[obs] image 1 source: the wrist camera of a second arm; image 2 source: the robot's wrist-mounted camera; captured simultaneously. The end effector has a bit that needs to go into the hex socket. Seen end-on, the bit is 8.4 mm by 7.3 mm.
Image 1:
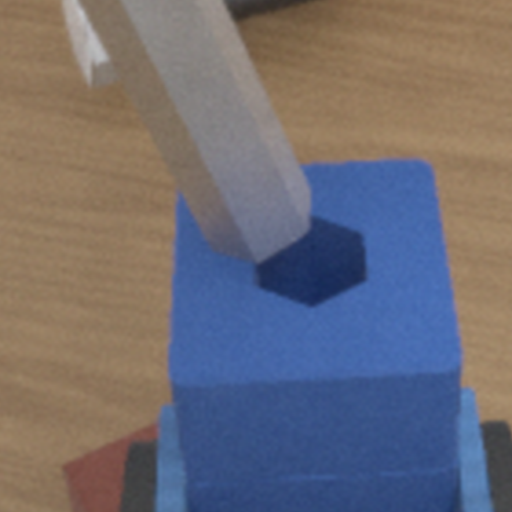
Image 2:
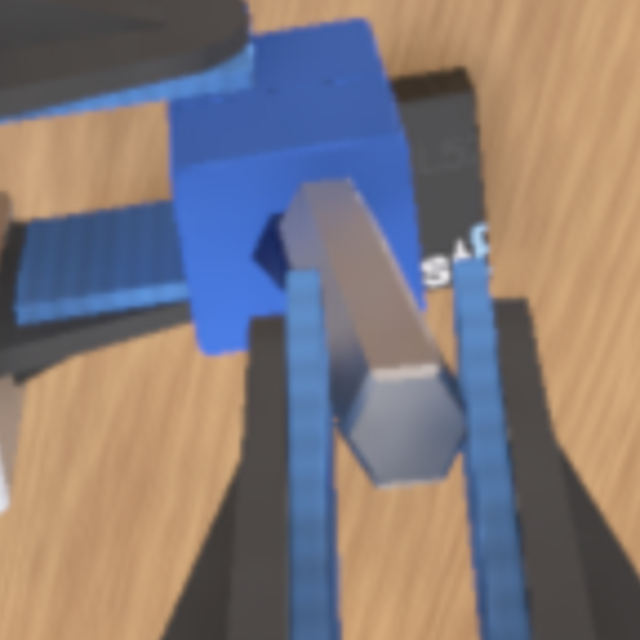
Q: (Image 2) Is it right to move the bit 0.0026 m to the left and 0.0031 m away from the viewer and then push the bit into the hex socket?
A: No. Swing the bit's back end 2.6° to the left and 16.8° away from the viewer, pivoting on its leading end. Roll it 5.7° anticlockwise, as seen from its back end. Then make that move, and push it straight in.
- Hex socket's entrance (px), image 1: (309, 259)
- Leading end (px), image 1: (264, 226)
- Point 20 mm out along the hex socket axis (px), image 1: (298, 38)
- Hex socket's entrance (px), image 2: (301, 248)
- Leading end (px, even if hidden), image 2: (326, 220)
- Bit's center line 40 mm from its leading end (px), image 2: (390, 382)
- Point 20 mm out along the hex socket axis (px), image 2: (325, 390)
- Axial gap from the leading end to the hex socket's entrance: 0.0011 m
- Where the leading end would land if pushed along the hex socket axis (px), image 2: (325, 213)
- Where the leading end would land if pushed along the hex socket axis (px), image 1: (265, 236)
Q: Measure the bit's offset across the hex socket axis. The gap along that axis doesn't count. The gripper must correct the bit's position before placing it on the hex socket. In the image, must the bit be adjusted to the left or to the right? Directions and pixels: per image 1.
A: To the right
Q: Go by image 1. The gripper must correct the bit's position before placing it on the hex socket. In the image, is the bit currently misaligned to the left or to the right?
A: To the left
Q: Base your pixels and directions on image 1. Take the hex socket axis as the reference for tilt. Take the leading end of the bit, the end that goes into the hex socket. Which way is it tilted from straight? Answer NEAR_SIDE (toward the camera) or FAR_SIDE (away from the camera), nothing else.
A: NEAR_SIDE
